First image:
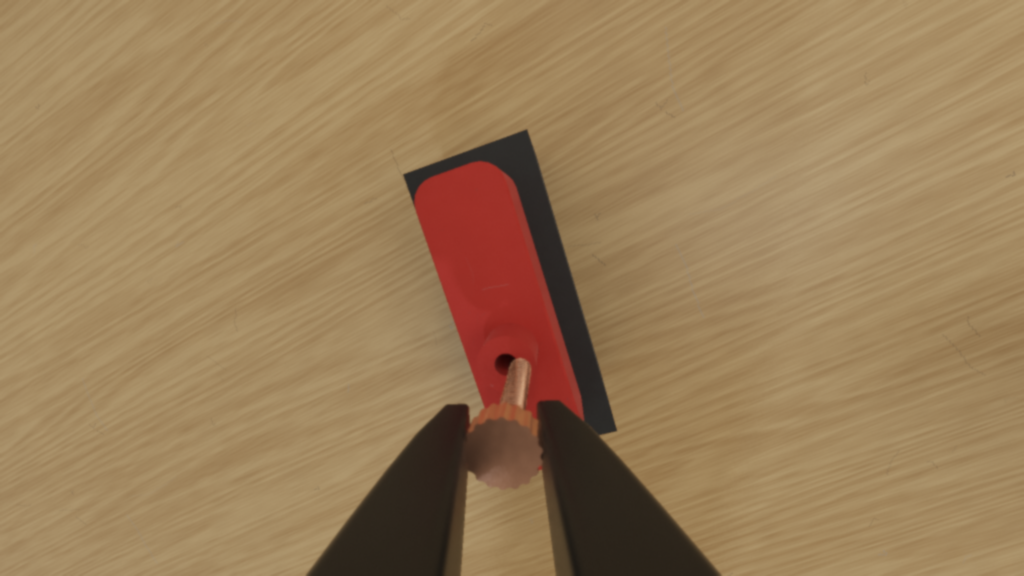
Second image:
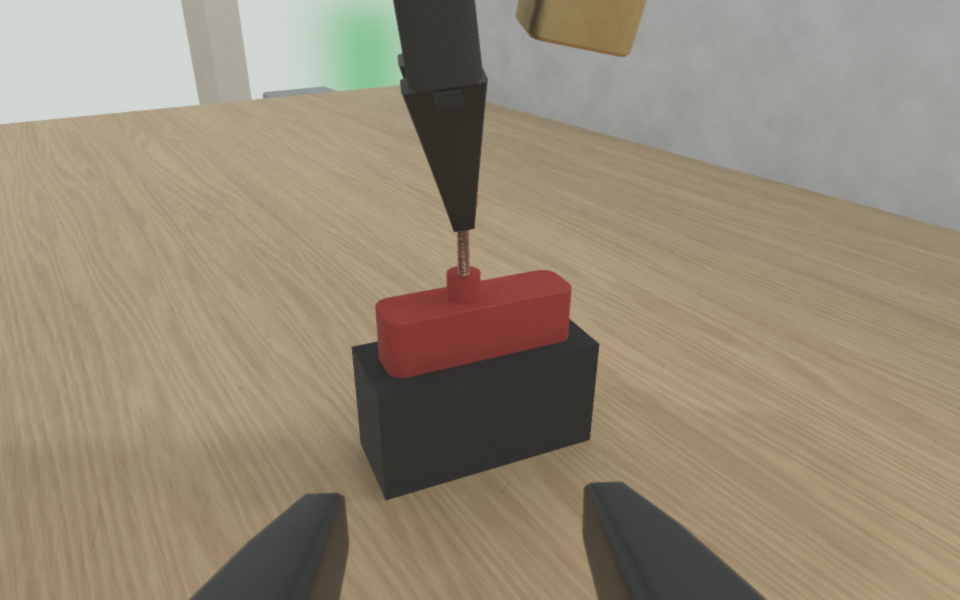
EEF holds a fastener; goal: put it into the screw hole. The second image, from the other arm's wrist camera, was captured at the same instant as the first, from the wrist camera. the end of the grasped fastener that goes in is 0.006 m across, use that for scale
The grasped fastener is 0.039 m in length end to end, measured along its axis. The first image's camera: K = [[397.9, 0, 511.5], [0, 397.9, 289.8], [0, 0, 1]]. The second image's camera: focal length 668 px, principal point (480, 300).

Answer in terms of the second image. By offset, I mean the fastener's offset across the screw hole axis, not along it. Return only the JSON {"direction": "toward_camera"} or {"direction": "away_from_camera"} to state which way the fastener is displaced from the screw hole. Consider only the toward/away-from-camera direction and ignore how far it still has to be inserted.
{"direction": "toward_camera"}
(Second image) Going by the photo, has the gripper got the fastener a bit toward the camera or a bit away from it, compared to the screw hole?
A bit toward the camera, 4 mm.
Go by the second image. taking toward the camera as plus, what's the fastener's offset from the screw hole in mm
+4 mm
